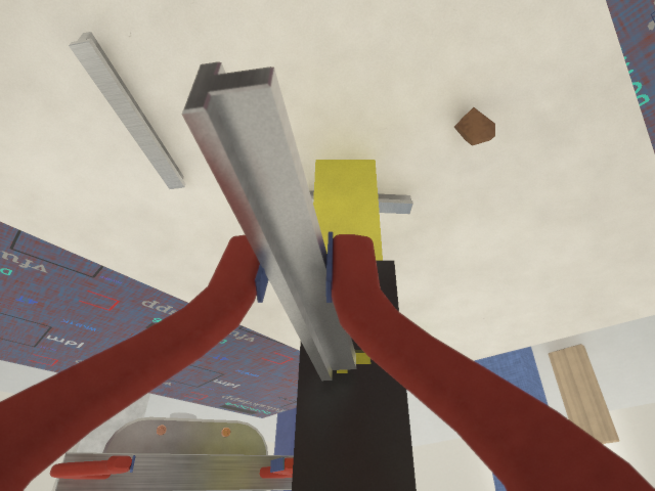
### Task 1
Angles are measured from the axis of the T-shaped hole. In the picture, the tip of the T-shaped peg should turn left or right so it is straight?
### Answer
left
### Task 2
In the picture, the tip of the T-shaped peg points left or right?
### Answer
right
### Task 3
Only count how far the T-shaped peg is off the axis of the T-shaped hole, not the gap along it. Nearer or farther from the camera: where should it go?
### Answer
farther
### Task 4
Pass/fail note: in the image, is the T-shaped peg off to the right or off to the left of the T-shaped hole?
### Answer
Off to the left
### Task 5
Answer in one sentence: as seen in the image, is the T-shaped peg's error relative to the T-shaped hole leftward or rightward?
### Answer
Its error is leftward.
